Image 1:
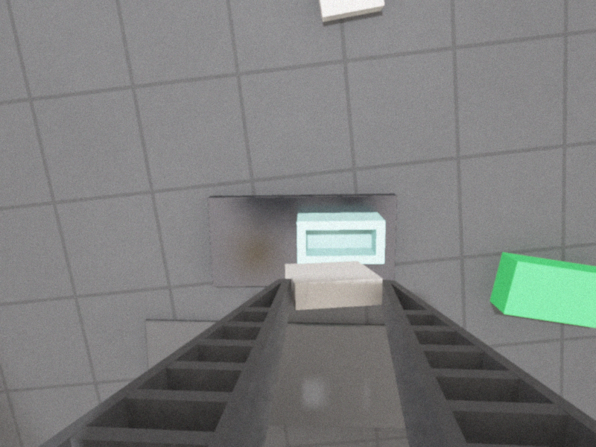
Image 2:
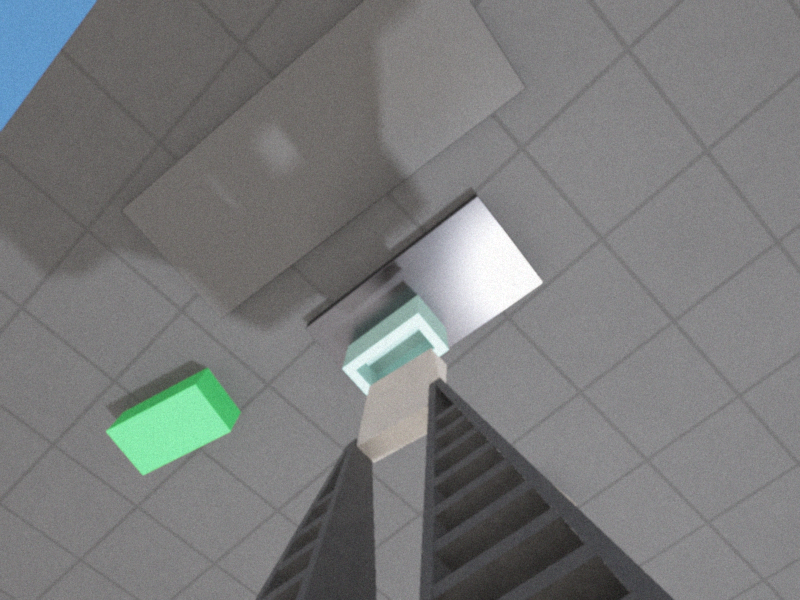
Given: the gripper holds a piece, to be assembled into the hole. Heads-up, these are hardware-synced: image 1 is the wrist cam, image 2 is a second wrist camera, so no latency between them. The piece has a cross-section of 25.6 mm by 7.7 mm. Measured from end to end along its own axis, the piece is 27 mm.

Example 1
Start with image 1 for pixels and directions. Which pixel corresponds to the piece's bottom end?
(321, 273)
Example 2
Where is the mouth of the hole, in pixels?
(340, 242)
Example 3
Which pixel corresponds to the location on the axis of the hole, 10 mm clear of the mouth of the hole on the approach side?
(343, 249)
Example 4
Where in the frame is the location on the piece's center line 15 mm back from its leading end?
(330, 283)
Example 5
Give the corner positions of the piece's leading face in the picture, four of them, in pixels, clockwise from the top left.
(285, 264), (357, 260), (357, 282), (285, 286)
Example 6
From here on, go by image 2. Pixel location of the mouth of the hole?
(395, 359)
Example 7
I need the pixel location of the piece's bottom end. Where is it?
(406, 375)
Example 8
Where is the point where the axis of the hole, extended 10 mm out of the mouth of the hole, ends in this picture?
(394, 371)
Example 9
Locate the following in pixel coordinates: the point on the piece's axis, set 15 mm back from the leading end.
(403, 406)
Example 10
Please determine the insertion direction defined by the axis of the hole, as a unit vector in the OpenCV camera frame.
[0.03, -0.35, 0.94]
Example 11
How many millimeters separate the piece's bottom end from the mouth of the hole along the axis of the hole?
29 mm
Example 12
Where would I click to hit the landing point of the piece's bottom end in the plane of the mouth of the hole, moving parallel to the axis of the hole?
(408, 338)
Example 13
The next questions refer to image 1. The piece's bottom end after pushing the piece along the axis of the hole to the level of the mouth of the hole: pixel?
(319, 251)
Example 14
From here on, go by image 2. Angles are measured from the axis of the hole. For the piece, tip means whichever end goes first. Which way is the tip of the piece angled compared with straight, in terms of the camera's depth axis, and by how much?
Toward the camera, 10°
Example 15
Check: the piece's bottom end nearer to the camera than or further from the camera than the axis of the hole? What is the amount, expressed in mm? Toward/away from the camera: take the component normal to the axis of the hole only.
Nearer, 9 mm
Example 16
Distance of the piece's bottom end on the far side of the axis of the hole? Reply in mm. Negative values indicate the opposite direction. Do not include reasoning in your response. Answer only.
-9
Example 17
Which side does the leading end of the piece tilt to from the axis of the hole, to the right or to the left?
Right
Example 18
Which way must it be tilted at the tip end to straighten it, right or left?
left
